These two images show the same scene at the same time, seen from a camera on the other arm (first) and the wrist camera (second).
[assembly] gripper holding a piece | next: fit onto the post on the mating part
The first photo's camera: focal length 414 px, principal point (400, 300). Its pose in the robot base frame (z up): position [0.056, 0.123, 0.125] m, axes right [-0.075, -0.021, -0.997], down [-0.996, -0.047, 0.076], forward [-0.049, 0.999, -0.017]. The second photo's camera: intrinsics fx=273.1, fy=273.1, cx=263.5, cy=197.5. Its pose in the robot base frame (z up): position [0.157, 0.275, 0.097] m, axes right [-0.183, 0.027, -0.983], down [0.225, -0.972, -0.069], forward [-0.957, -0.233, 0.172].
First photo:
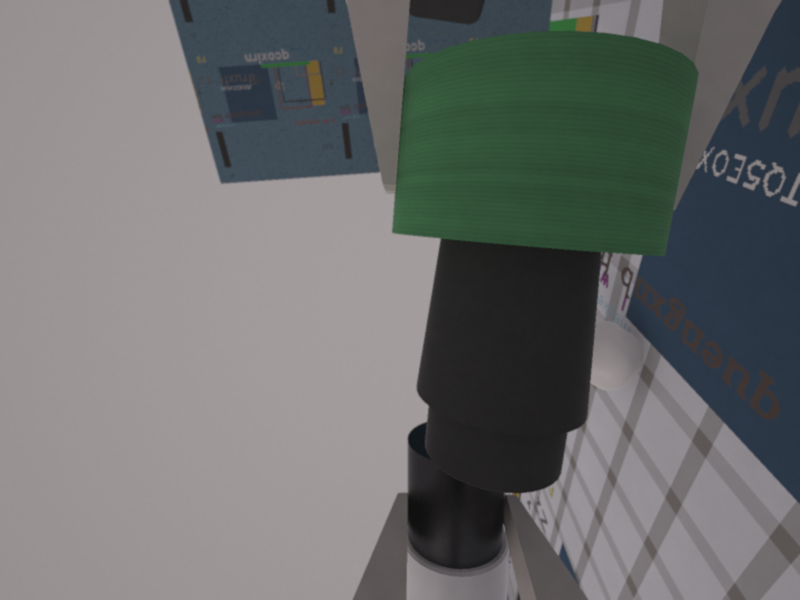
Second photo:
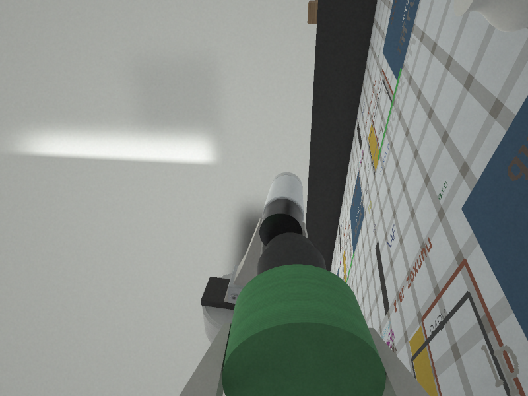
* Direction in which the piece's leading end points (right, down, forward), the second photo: [0.03, -0.35, 0.93]

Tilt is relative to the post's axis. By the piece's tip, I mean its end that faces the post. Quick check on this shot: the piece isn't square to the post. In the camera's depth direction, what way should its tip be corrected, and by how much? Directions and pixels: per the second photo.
Away from the camera, 2°

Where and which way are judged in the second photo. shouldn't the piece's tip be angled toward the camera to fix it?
no
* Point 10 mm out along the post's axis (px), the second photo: (279, 241)
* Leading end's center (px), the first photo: (490, 452)
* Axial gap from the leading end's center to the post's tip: 2.8 mm
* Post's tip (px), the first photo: (456, 439)
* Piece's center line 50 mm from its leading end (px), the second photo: (297, 327)
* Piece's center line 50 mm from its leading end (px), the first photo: (521, 215)
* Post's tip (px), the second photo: (280, 233)
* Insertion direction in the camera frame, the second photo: [0.11, -0.32, 0.94]
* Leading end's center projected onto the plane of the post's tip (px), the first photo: (490, 464)

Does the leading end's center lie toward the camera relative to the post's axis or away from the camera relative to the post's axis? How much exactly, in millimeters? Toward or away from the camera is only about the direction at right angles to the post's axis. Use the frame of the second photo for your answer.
Away, 11.4 mm
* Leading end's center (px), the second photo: (289, 255)

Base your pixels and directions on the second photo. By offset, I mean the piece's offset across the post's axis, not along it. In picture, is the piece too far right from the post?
Yes

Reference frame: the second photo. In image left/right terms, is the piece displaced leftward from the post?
No

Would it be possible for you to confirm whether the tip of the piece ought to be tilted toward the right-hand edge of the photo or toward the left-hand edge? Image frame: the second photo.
It ought to be tilted toward the right-hand edge.

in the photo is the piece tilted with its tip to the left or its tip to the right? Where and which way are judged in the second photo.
left
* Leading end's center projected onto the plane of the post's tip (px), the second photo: (290, 252)
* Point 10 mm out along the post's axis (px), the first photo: (456, 399)
